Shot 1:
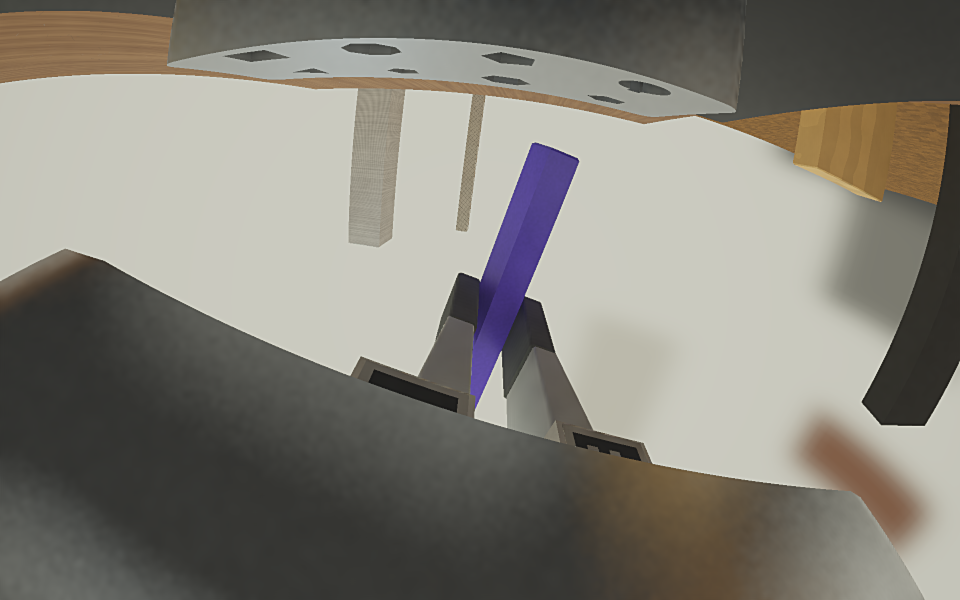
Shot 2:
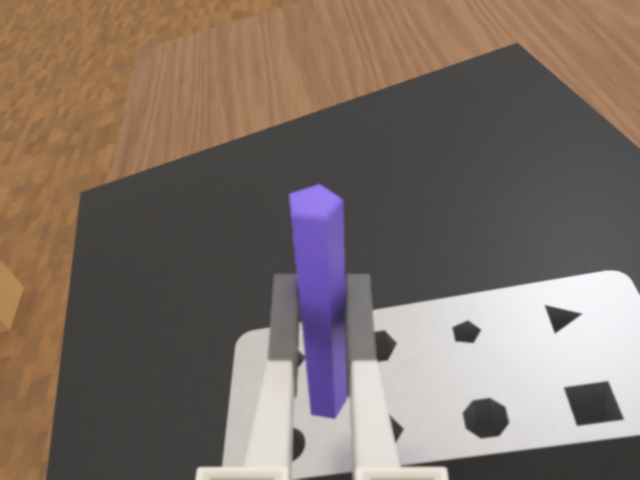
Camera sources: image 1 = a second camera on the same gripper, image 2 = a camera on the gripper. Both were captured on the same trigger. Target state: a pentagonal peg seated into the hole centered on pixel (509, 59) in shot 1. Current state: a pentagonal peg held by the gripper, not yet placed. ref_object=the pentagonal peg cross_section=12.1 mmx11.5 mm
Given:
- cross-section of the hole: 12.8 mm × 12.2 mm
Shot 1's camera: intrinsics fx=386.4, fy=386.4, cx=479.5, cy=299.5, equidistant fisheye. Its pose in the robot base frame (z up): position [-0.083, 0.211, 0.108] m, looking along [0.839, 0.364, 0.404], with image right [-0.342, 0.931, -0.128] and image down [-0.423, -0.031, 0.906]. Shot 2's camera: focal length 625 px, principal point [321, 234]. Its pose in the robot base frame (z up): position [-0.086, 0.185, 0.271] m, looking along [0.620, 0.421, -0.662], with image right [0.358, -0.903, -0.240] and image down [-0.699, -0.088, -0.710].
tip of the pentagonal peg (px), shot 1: [558, 150]
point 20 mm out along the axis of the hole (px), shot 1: [498, 141]
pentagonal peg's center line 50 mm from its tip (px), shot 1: [487, 331]
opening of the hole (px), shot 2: [383, 431]
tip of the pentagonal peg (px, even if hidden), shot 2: [326, 403]
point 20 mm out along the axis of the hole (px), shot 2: [372, 398]
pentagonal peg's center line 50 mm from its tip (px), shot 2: [319, 295]
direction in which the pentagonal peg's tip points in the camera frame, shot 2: [0.04, 0.72, 0.69]
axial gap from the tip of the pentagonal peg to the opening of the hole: 19.9 mm
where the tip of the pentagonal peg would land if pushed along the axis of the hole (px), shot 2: [340, 435]
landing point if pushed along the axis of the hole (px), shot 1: [570, 70]

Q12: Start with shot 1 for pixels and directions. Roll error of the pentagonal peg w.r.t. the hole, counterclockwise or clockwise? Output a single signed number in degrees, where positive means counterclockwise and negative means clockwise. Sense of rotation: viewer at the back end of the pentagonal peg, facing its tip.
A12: 5.6

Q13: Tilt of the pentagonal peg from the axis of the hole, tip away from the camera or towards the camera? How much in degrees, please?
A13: away, 1.7°

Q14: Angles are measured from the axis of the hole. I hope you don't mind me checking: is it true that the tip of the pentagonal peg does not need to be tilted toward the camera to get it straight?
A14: No

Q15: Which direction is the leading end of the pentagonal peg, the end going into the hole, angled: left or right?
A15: right

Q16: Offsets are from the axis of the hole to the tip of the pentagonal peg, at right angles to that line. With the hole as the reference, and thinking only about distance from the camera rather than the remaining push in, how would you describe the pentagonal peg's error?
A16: Further from the camera than the target

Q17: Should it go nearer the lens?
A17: Yes

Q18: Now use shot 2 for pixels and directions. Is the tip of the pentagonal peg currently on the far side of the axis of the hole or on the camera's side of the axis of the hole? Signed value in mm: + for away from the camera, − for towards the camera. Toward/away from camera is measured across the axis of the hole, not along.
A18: 4.7
